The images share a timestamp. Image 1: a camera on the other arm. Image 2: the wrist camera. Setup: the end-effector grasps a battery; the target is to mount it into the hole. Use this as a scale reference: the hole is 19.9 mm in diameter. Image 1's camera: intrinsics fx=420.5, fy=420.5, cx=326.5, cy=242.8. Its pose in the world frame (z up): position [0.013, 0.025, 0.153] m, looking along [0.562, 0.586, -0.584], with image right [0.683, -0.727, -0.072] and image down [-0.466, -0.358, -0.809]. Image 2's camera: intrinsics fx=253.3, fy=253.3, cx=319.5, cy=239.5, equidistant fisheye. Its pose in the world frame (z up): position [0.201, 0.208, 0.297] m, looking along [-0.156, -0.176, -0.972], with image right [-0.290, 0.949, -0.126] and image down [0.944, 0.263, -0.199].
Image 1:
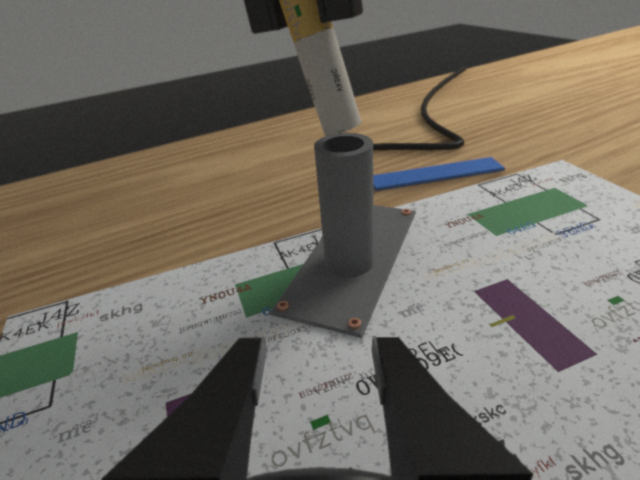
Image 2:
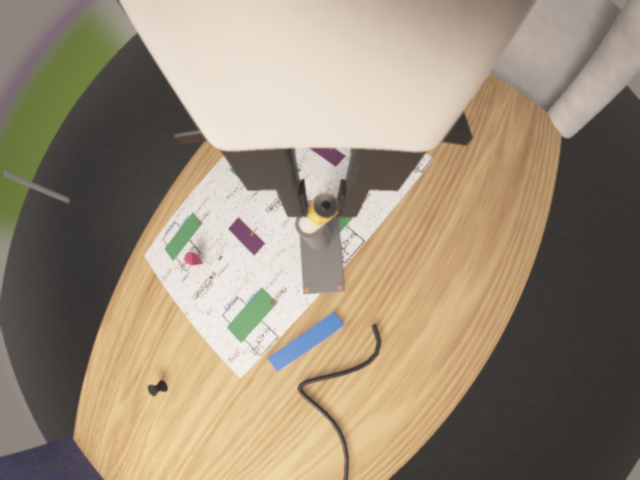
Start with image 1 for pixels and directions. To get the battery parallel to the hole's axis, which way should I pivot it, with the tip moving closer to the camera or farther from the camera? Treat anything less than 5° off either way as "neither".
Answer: farther
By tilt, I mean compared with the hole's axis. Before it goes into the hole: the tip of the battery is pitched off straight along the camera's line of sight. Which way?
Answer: Toward the lens
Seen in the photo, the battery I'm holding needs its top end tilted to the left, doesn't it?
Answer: No
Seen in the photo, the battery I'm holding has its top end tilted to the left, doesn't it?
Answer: Yes
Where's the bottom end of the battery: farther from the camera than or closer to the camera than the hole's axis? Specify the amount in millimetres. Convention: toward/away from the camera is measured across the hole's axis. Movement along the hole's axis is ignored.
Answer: farther, 2 mm
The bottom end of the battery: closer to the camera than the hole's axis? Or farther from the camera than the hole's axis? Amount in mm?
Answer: farther, 2 mm
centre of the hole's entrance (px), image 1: (343, 143)
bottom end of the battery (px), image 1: (343, 129)
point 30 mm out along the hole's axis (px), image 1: (339, 78)
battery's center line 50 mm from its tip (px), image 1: (306, 15)
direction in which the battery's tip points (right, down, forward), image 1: [0.32, 0.87, 0.36]
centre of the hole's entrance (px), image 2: (309, 223)
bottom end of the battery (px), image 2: (309, 223)
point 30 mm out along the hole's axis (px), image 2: (303, 213)
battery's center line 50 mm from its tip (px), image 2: (320, 210)
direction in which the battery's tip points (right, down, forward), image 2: [-0.21, 0.12, 0.97]
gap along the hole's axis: 6 mm
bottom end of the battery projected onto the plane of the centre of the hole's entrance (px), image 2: (310, 225)
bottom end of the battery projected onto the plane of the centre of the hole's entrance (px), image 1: (343, 142)
